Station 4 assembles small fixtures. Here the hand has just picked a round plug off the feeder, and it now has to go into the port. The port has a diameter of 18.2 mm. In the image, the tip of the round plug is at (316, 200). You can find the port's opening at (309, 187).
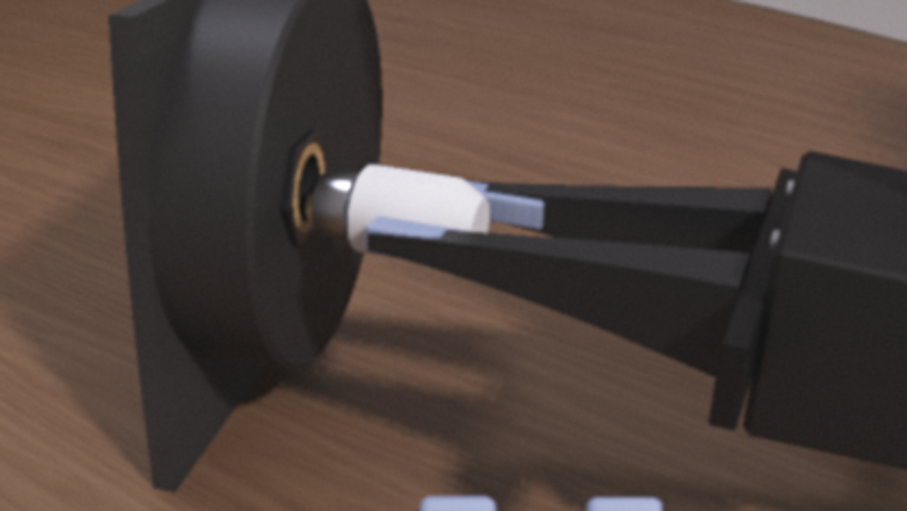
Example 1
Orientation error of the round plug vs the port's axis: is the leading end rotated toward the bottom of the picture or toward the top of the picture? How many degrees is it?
3° up
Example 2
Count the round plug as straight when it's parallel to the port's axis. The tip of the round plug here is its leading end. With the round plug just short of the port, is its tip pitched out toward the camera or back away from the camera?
Back away from the camera
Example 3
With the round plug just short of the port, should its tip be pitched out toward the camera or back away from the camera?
Out toward the camera
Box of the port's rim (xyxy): [297, 153, 320, 222]
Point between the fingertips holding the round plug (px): (395, 211)
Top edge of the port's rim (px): (313, 153)
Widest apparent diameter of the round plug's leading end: 47 px
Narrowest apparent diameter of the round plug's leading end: 19 px
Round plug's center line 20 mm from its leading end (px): (387, 211)
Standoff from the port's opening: 3.5 mm
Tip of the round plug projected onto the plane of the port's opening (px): (304, 199)
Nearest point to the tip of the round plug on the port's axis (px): (321, 189)
